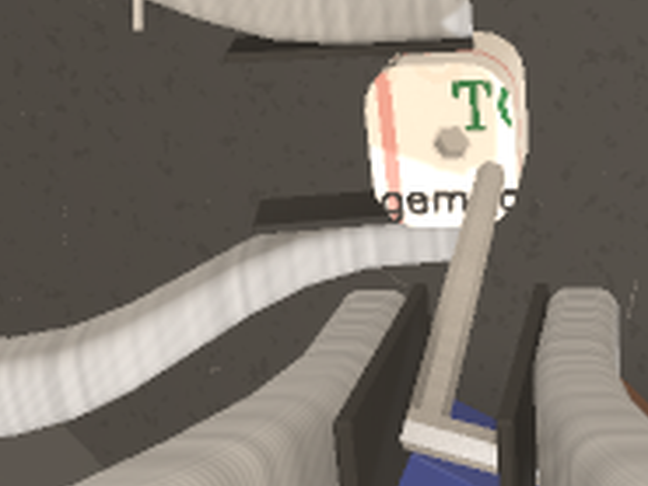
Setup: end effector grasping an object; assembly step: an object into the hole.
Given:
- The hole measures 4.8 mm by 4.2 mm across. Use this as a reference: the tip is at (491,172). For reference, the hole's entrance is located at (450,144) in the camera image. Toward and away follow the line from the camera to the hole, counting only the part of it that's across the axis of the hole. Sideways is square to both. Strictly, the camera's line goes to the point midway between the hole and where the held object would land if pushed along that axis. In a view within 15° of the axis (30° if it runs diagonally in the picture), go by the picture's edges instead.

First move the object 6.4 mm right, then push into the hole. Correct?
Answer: No. That move goes the wrong way. Tilt the object's rear end 8° towards the camera, pivoting on its tip. Turn it 21° counterclockwise, as seen from its rear end. Shift the object 6.4 mm left. Then push it straight in.

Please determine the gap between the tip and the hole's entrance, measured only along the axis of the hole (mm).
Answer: 6.3 mm

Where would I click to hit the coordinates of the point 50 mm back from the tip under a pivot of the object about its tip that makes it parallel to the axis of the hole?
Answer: (441,331)

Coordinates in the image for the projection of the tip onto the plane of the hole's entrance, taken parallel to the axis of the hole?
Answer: (496,158)
